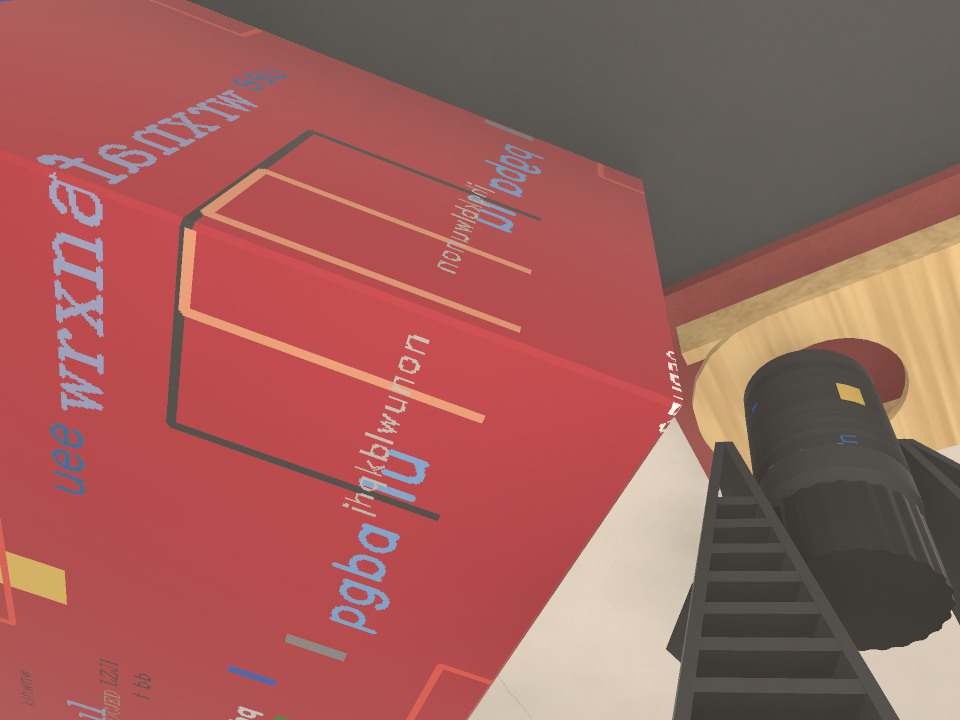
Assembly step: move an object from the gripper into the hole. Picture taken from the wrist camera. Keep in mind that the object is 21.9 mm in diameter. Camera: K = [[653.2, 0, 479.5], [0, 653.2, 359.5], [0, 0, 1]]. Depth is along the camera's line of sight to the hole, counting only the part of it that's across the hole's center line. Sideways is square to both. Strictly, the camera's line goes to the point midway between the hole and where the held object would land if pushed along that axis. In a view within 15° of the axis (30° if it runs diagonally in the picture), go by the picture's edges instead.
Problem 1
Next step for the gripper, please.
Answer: Tilt the object's back end 5 degrees right, pivoting on its leading end. Move the object 4.3 mm right and 4.6 mm away from the camera. Then guide it straight in.
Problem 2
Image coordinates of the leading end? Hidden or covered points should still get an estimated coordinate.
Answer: (805, 392)
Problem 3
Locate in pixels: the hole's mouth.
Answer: (834, 394)
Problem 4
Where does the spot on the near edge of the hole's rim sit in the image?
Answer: (810, 345)
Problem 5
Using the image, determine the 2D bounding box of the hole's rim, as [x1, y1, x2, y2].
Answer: [763, 338, 908, 445]
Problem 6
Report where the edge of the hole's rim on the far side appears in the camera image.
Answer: (855, 440)
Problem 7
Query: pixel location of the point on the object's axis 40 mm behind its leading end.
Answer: (851, 565)
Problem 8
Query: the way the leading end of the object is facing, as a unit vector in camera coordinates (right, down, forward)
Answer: [0.24, -0.56, 0.80]
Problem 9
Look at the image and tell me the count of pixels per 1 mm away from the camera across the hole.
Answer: 4.2
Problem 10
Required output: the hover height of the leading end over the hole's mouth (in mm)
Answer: 2.1 mm
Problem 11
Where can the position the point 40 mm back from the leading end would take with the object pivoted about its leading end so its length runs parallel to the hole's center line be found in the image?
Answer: (883, 564)
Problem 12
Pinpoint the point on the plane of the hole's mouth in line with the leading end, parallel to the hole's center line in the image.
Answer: (802, 385)
